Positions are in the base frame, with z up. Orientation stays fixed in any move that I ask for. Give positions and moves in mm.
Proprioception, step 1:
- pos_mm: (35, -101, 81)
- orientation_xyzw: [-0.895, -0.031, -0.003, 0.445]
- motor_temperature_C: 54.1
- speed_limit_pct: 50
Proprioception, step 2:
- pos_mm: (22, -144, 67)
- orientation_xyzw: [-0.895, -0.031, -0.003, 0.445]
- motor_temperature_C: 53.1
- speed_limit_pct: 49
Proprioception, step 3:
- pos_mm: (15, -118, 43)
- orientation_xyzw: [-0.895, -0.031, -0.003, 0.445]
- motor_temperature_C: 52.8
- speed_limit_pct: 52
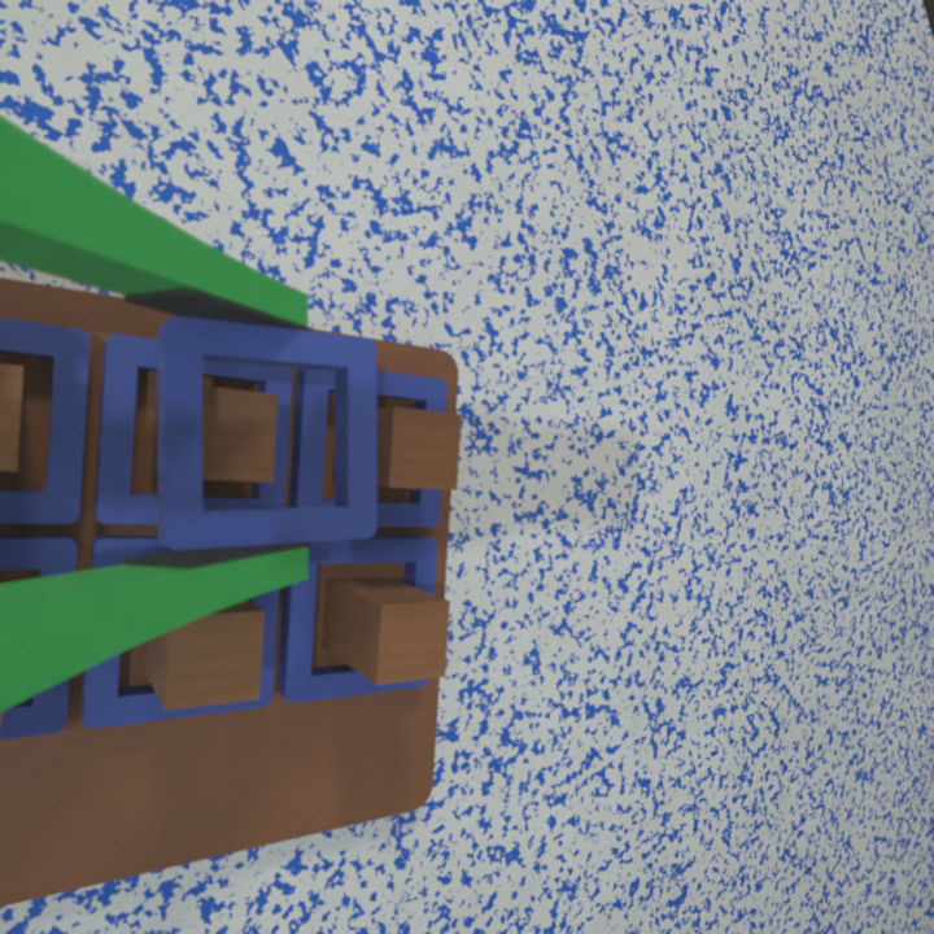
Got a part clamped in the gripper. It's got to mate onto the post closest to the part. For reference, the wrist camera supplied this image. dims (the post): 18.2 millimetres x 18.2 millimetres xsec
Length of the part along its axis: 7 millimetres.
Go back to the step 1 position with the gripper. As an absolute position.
(35, -101, 81)
